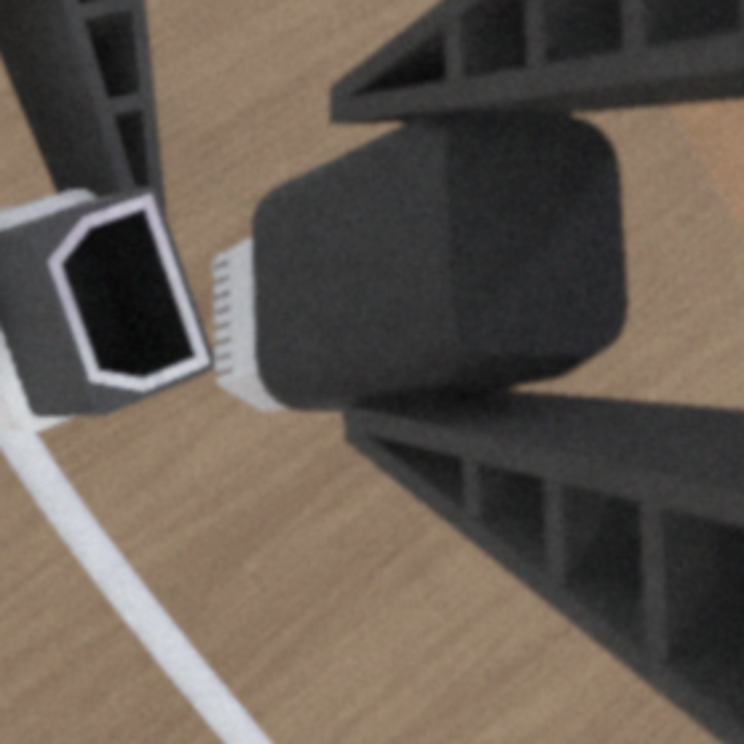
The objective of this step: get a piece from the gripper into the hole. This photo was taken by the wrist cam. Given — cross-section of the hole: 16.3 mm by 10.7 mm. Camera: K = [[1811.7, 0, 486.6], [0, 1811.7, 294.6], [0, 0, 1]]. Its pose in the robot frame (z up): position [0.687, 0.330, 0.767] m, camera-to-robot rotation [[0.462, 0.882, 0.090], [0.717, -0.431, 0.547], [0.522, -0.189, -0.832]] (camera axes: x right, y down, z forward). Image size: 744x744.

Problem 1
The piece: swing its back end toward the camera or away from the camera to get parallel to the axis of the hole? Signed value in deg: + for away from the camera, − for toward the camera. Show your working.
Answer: If it were straight, the piece would be seen about 29° from end-on
It's seen about 24° from end-on
Its back end leans 29 - 24 = 5° toward the camera, so its tip points away from the camera
Final answer: 5
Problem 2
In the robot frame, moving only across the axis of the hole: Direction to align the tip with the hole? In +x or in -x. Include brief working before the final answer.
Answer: Move down in the image ≈ -3.6 mm, along [0.93, -0.34, -0.14]
Move away from the camera ≈ -0.7 mm, along [0.34, 0.94, -0.05]
x: -3.6 × 0.93 + -0.7 × 0.34 = -3.6 mm
Final answer: -x
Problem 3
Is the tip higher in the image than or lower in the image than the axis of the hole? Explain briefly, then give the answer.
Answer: Tip at (266, 322), hole at (125, 300)
Gap along the axis ≈ 27.2 mm
Pushed straight in, it lands at (136, 334)
Its miss has a component of 35.7 px down in the image
Scale that way ≈ 9.91 px/mm
Offset = 35.7 / 9.91 = 3.6 mm
Final answer: Lower
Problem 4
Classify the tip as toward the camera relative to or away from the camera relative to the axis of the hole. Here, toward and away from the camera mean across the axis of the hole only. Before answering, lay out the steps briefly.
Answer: Tip at (266, 322), hole at (125, 300)
Gap along the axis ≈ 27.2 mm
Pushed straight in, it lands at (136, 334)
Its miss has a component of 6.1 px away from the camera
Scale that way ≈ 9.17 px/mm
Offset = 6.1 / 9.17 = 0.7 mm
Final answer: Away
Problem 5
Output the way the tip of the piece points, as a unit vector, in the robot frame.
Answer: [-0.03, 0.05, -1.00]
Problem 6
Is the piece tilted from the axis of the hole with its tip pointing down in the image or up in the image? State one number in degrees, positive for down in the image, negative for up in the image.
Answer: 6
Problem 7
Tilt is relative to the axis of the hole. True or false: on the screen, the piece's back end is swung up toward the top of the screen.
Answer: True
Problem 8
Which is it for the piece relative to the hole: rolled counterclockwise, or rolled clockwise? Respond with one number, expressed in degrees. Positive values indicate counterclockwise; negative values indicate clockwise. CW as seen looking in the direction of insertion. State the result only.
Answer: -22
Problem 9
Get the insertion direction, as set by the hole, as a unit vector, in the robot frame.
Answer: [-0.15, 0.00, -0.99]
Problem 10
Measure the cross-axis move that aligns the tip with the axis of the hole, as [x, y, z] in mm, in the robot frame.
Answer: [-3.6, 0.6, 0.5]
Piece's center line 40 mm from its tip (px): (491, 248)
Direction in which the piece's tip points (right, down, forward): [-0.50, 0.14, 0.86]
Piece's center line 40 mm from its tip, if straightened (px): (539, 297)
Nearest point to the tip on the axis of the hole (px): (255, 283)
